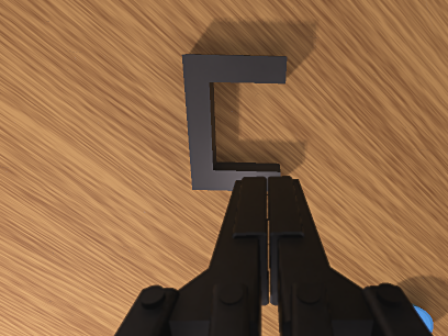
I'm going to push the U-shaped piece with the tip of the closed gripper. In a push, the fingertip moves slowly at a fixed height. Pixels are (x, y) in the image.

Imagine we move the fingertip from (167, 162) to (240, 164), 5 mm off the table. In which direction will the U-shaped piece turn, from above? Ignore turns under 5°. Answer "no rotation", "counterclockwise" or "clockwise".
counterclockwise
